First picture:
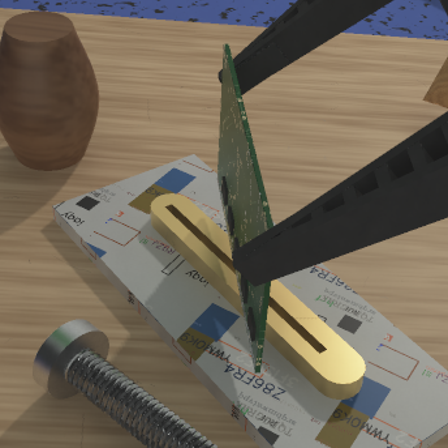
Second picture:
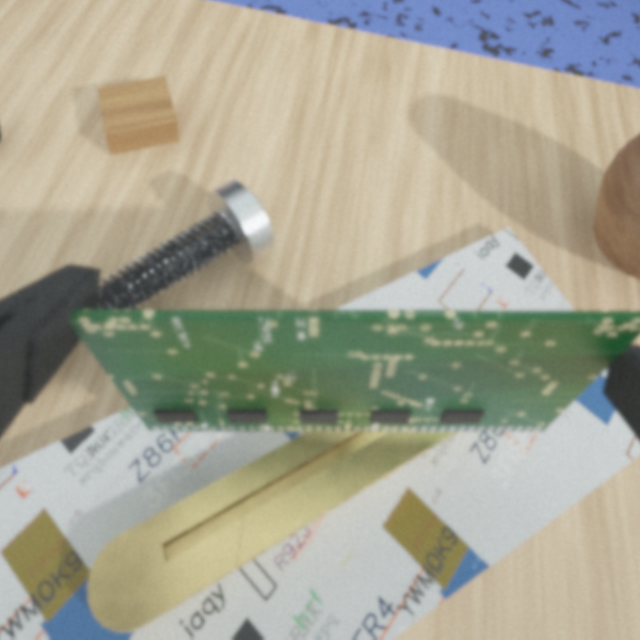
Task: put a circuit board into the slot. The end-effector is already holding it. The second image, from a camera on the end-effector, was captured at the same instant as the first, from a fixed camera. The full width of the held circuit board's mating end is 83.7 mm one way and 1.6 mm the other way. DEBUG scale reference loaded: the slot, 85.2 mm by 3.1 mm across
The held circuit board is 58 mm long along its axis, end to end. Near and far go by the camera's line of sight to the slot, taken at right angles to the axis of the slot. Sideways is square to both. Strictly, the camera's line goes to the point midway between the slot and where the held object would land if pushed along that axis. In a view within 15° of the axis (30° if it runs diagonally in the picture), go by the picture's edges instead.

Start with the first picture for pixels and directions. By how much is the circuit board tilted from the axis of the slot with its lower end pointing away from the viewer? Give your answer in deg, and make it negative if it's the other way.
6

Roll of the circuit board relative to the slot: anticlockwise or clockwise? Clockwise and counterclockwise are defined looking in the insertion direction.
Clockwise

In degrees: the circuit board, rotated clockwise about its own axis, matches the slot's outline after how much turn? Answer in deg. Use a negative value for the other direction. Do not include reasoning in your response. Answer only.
-28

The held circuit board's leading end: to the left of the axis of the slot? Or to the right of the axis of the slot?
Left

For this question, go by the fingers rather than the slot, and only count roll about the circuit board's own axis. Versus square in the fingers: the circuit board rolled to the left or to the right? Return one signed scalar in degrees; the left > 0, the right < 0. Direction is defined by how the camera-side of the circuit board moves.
-6

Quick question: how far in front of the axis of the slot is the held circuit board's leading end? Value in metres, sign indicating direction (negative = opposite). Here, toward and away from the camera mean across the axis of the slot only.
0.0028

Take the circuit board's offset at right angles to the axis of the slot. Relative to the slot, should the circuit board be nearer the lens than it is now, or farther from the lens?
Farther

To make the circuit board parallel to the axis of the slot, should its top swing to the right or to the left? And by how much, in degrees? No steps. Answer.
0 deg
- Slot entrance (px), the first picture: (239, 272)
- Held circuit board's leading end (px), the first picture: (236, 266)
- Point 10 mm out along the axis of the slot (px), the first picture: (241, 249)
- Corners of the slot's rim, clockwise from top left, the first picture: (165, 207), (172, 204), (326, 348), (318, 352)
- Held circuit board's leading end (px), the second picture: (346, 427)
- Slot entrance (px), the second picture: (354, 442)
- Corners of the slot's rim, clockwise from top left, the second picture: (164, 542), (498, 351), (506, 362), (169, 560)
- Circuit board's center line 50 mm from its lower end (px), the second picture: (358, 335)
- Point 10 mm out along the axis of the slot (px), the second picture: (362, 430)
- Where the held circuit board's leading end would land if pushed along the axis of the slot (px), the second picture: (343, 433)
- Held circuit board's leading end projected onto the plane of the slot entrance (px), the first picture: (235, 278)
